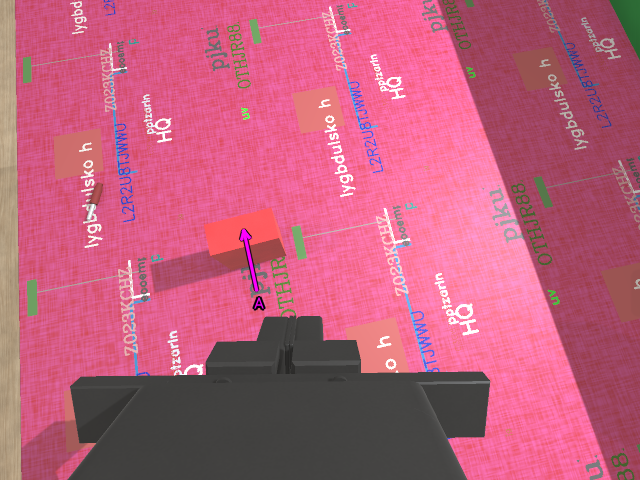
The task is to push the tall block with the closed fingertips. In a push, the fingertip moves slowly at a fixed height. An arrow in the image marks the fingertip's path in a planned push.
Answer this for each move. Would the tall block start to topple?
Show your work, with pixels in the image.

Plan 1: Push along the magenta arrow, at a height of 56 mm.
Center of mass: (249, 241)
Path: (256, 290) to (243, 230)
The push is 56 mm up, and the edge of the base is 14 mm past the center of mass.
Tipping takes table friction over about 0.2, and most tables have more.
Answer: Yes
